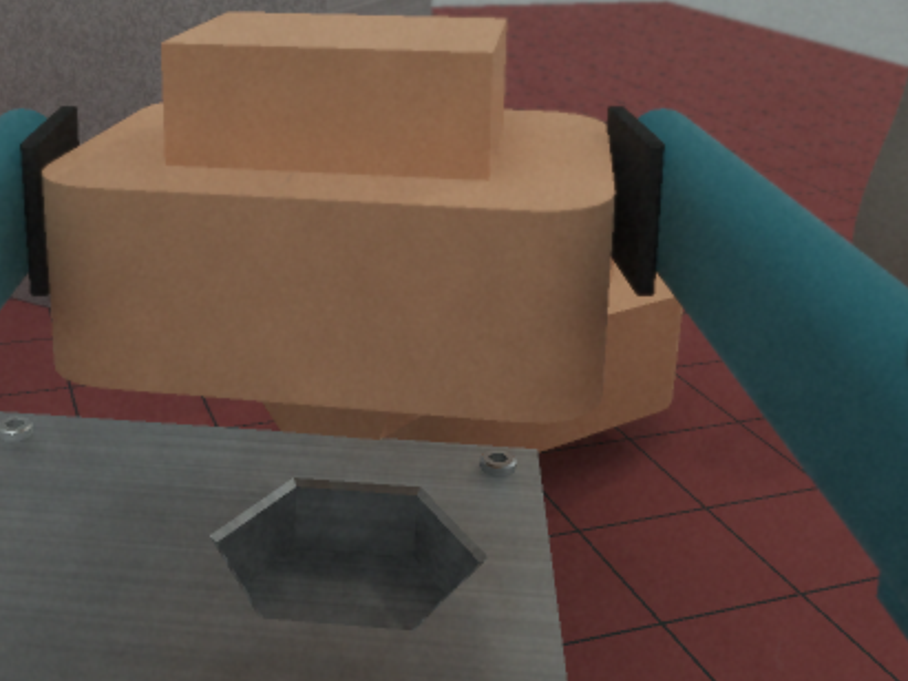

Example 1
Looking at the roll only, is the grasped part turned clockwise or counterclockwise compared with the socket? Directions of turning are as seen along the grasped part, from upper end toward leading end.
clockwise
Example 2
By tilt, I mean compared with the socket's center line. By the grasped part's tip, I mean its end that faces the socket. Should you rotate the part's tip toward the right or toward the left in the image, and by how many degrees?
Toward the left, 1.7°
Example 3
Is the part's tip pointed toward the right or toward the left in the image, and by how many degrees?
Toward the right, 1.7°
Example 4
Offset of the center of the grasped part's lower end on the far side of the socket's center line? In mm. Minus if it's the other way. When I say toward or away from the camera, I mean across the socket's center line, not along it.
7
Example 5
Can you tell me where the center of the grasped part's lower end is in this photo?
x=345, y=398
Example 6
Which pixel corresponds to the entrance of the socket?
x=347, y=546
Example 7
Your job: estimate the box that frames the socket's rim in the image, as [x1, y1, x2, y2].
[222, 482, 472, 624]
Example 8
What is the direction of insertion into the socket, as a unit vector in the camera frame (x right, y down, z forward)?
[-0.03, 0.96, 0.28]
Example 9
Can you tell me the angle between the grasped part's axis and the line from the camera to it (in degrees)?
64.6°
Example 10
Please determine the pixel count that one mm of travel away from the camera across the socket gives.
5.0
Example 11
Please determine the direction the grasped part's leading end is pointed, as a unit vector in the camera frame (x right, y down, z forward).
[0.00, 0.97, 0.25]
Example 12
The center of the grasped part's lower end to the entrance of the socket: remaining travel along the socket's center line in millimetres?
15 mm
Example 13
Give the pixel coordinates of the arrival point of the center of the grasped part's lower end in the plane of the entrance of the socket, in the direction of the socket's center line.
x=341, y=513
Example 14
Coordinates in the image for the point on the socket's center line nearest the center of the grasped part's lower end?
x=351, y=427
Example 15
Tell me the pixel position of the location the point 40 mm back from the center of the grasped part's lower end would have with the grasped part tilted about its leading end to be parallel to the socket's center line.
x=356, y=66
